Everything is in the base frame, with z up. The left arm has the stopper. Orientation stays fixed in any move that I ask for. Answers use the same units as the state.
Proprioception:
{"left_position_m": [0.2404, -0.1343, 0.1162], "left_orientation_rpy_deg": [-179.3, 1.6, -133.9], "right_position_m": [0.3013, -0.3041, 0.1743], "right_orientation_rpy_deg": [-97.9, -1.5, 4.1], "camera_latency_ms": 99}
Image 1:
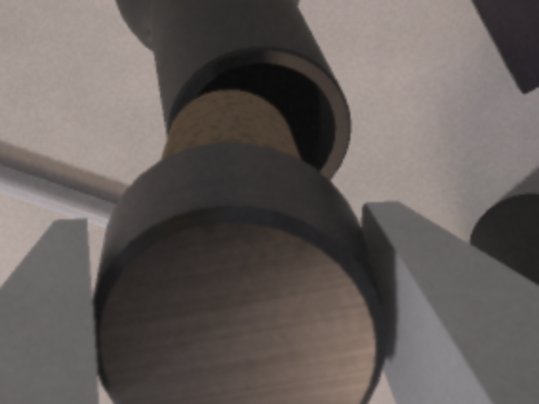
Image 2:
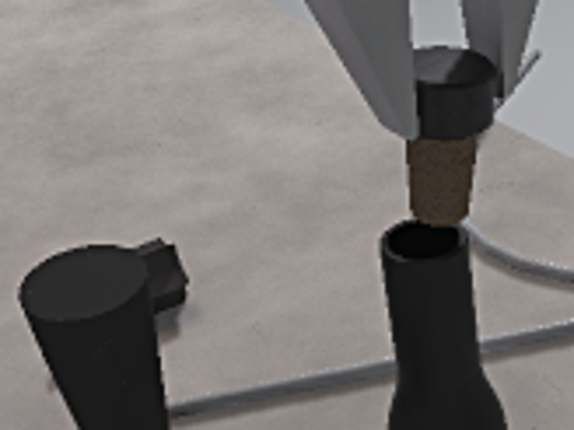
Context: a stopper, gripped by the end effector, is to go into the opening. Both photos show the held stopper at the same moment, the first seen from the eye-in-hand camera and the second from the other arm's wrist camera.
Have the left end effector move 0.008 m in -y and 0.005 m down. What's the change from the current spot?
[0.0000, -0.0080, -0.0050]
